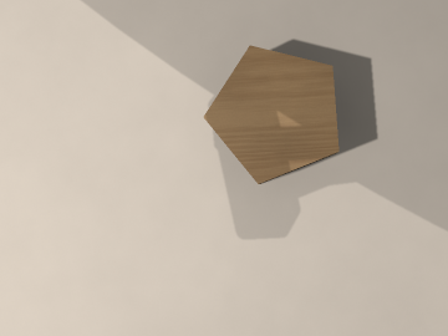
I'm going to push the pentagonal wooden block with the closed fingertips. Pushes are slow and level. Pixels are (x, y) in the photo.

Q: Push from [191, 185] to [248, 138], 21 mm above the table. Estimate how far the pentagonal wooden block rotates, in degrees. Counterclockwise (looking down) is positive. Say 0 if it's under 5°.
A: 0
